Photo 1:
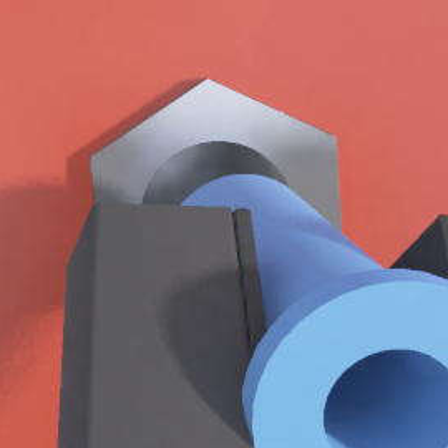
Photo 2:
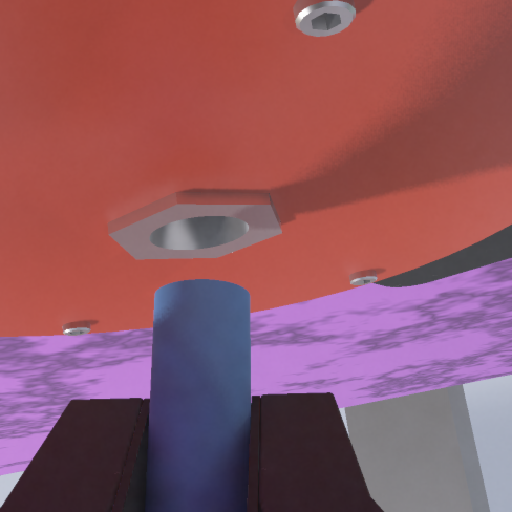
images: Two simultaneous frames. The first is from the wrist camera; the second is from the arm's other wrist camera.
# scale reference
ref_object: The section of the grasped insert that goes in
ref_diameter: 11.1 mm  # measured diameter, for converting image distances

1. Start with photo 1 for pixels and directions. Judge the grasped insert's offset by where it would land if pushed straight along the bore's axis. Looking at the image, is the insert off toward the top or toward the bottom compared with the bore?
It's off toward the bottom of the image.
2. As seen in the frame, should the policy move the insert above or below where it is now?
Above
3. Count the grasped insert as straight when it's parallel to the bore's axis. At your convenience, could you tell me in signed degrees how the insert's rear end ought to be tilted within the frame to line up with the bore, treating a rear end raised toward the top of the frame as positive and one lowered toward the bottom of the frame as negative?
+7°
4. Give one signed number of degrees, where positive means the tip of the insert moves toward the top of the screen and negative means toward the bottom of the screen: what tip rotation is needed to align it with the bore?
-7
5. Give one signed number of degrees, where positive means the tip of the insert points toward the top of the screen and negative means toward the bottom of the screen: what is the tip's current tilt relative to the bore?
7
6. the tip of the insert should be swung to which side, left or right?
right
